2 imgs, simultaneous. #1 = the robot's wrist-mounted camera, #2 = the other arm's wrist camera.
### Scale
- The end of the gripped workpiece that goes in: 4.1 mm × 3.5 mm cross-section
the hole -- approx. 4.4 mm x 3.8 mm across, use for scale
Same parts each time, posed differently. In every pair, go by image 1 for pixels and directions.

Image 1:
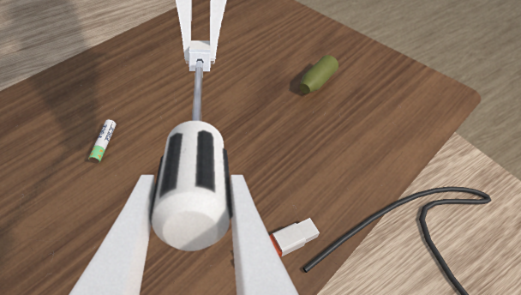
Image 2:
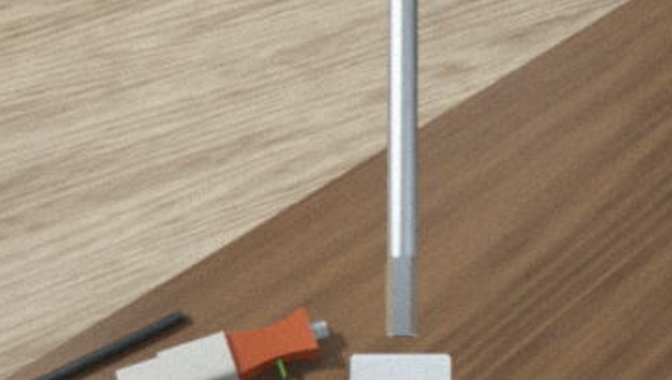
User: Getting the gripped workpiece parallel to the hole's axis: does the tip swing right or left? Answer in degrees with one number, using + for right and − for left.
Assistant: 0
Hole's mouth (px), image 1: (199, 62)
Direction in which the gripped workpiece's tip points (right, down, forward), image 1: [-0.04, -0.46, 0.89]

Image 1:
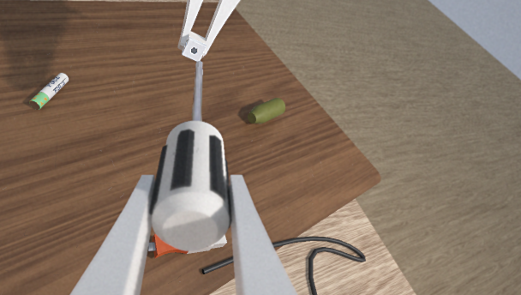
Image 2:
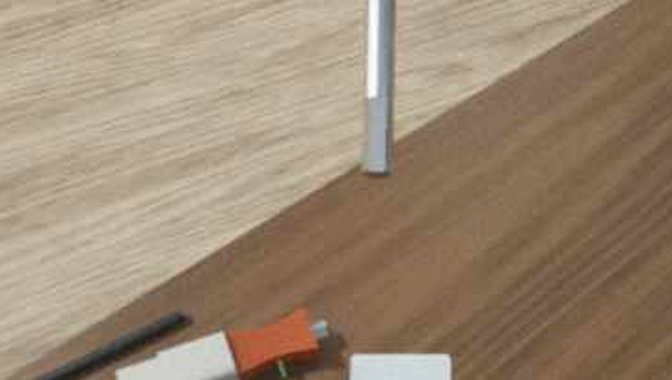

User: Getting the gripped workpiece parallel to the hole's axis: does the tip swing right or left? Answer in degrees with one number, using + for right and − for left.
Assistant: -2
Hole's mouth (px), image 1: (194, 50)
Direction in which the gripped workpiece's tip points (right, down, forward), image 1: [-0.04, -0.46, 0.89]

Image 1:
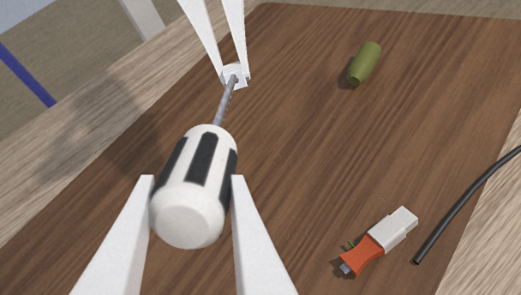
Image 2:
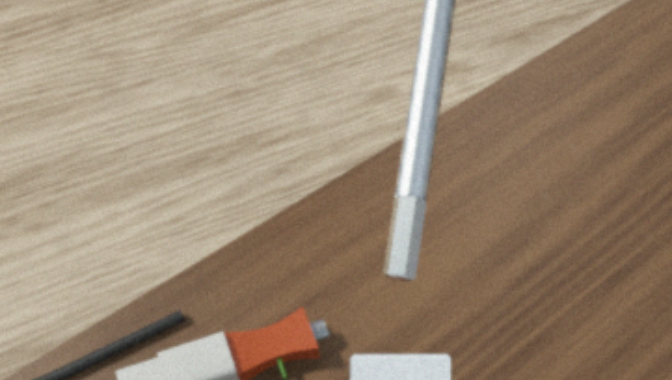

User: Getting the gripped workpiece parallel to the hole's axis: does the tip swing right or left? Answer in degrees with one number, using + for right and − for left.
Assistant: -8
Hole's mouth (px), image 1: (235, 80)
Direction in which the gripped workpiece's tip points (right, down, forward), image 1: [0.14, -0.39, 0.91]

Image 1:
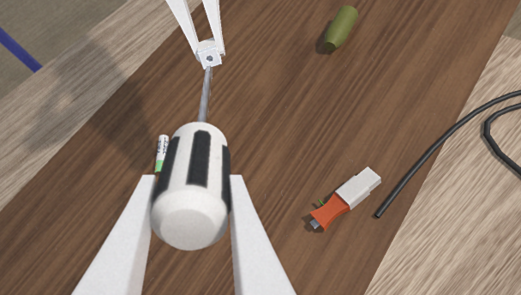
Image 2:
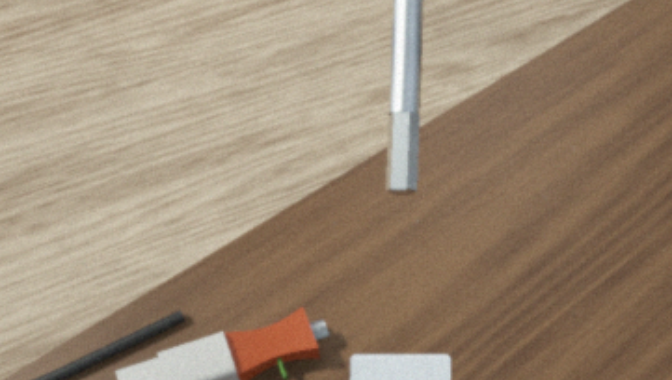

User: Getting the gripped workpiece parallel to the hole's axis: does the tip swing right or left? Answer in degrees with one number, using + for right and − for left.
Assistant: -3
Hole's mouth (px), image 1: (209, 59)
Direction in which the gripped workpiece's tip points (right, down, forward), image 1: [0.01, -0.43, 0.90]

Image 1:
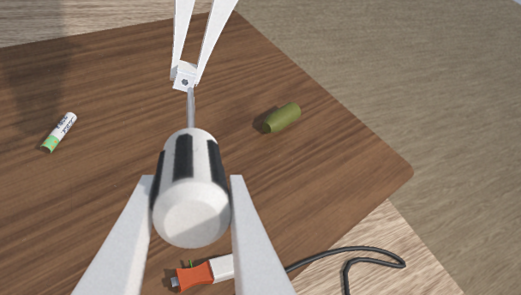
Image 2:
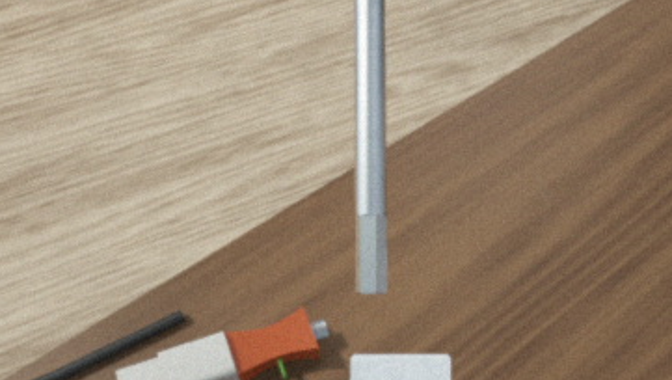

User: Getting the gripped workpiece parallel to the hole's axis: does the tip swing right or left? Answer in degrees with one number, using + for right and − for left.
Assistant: 1
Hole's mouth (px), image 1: (184, 82)
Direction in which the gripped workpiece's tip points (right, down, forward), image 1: [-0.09, -0.32, 0.94]

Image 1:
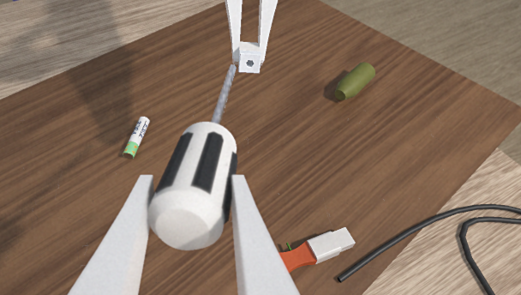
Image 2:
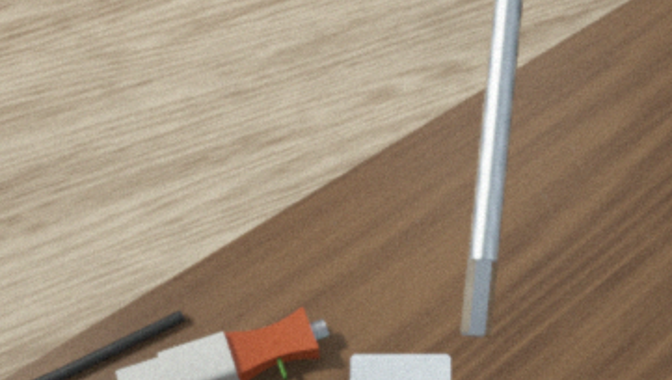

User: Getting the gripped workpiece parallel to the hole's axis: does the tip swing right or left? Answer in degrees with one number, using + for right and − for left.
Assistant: -6
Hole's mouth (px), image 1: (249, 63)
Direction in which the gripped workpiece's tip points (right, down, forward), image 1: [0.13, -0.44, 0.89]
